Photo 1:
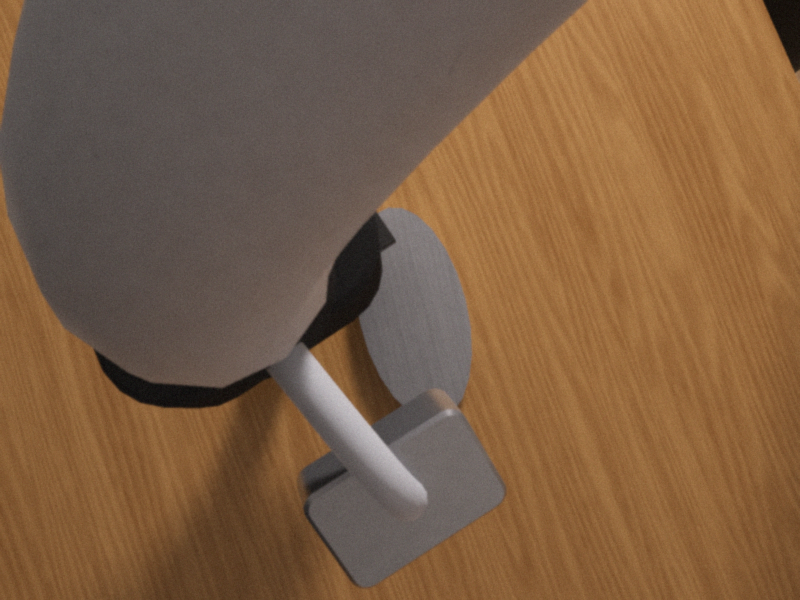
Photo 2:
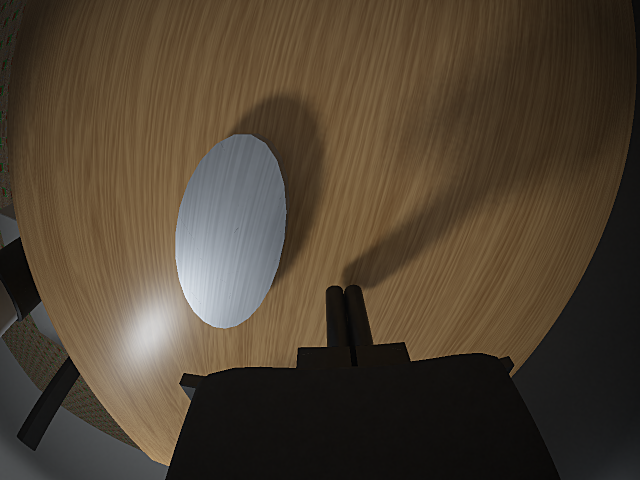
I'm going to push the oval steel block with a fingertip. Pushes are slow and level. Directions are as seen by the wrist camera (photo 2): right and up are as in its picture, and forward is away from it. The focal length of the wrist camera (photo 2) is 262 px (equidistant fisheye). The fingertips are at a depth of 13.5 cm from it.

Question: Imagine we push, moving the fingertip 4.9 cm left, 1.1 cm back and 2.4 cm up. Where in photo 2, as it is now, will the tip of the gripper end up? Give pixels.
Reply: [244, 252]

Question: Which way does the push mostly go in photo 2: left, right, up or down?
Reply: left

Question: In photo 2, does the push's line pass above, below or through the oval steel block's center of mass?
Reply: Through it

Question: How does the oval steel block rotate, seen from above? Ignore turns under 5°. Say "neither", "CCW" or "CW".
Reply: neither

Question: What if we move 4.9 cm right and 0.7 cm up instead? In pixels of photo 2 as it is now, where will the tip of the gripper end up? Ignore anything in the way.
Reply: [431, 281]

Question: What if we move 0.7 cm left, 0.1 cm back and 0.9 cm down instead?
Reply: [330, 312]
